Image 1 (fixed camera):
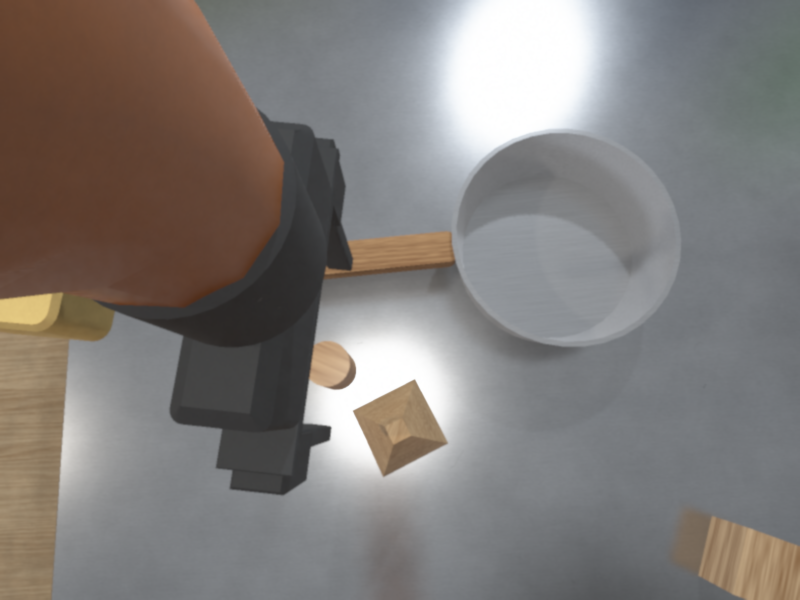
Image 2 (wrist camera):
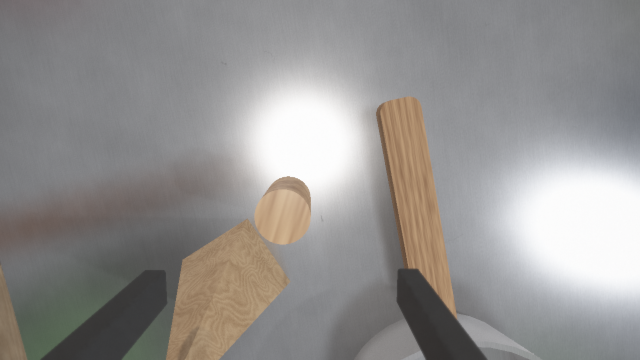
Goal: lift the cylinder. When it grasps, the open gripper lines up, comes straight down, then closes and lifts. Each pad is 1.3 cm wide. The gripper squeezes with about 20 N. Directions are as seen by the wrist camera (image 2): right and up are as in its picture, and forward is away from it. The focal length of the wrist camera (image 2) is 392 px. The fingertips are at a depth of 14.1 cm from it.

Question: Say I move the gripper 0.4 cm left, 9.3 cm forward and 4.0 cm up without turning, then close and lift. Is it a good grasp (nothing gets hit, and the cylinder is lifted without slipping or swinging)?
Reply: No.
